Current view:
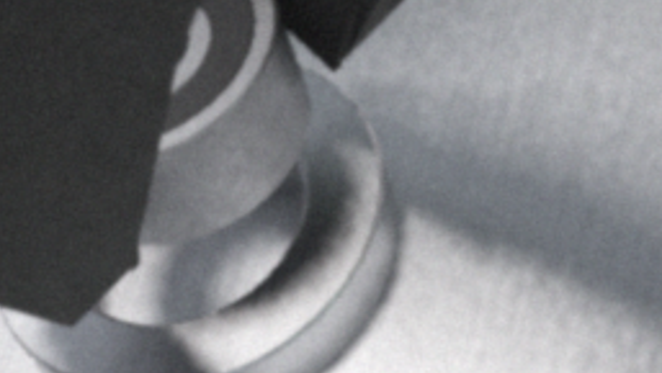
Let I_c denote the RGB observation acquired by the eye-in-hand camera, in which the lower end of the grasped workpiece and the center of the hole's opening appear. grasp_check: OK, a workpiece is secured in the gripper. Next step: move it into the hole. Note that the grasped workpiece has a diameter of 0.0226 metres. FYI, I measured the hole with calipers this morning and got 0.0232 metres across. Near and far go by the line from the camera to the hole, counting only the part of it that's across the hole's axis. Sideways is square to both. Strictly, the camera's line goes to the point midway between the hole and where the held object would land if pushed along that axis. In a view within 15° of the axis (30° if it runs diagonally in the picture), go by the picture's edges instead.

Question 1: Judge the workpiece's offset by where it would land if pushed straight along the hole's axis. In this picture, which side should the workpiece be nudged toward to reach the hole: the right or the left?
It should be nudged toward the left.

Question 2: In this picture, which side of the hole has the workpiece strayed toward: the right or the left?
It has strayed toward the right.

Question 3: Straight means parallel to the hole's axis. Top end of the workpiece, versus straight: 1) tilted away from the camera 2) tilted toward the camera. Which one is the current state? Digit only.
1
